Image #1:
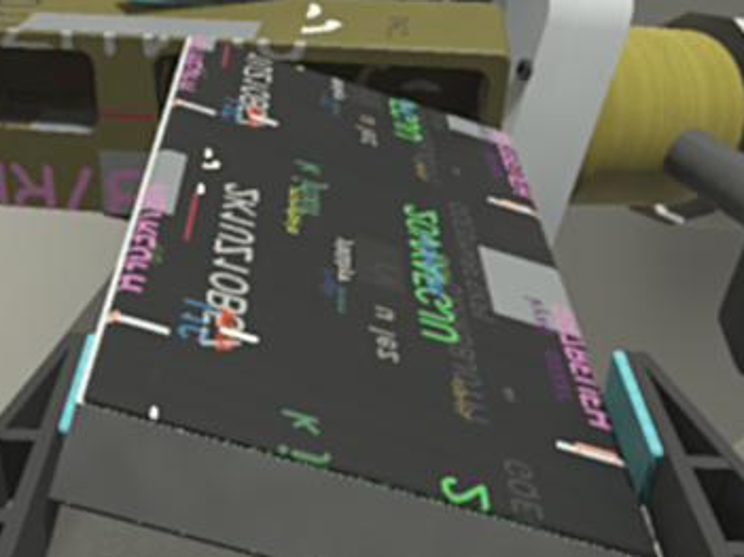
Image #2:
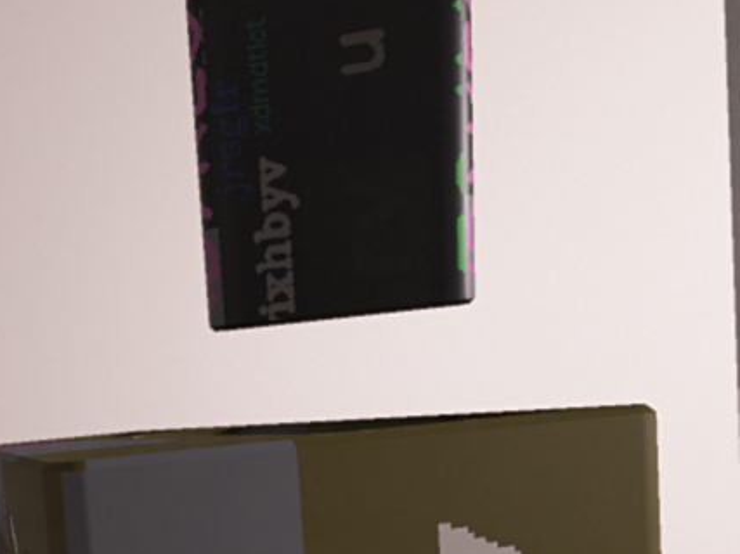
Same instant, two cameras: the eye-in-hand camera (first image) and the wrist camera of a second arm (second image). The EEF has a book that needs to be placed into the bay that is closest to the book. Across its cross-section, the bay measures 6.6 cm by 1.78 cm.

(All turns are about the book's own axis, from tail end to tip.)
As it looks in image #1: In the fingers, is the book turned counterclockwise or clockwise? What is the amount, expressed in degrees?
clockwise, 18°

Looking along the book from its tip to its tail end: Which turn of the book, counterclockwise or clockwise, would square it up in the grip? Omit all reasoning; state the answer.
clockwise

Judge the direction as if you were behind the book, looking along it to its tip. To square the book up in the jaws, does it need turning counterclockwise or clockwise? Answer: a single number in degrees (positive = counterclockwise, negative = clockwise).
18
